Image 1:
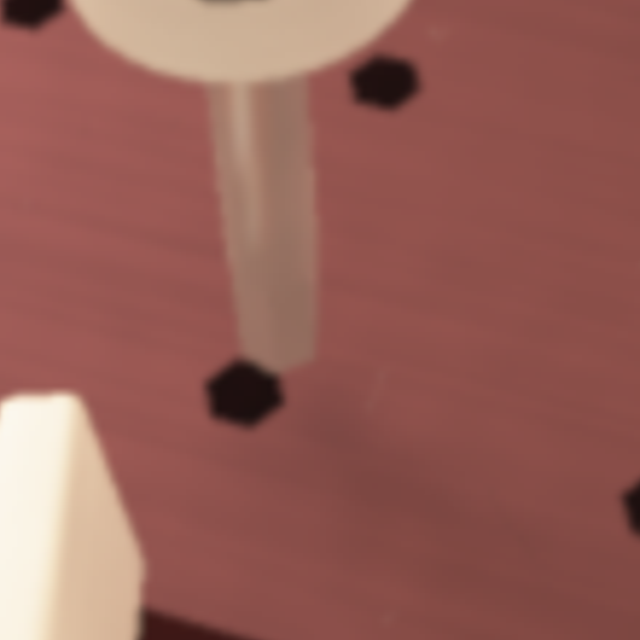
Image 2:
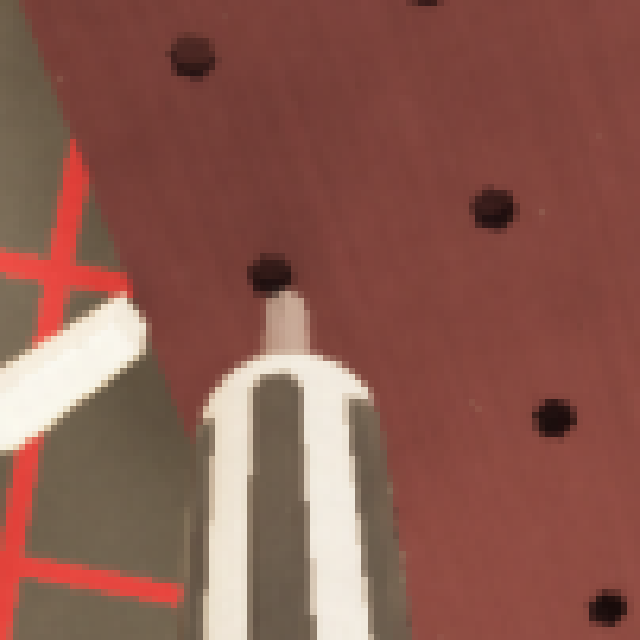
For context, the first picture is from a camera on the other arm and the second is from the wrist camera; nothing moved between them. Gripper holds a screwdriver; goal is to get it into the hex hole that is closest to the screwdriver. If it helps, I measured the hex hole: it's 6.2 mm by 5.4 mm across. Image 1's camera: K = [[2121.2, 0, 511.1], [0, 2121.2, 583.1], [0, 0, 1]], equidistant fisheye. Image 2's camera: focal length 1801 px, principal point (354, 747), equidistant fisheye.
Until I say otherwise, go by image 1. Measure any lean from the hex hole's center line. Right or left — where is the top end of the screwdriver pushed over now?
It is pushed over to the right.

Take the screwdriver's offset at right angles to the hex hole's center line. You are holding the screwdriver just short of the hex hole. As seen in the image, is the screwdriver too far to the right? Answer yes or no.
Yes

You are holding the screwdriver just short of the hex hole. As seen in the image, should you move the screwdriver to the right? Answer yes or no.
No

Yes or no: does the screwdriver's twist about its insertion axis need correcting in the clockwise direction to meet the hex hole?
No

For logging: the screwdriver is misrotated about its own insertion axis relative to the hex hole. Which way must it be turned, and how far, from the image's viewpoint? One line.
counterclockwise 16 degrees
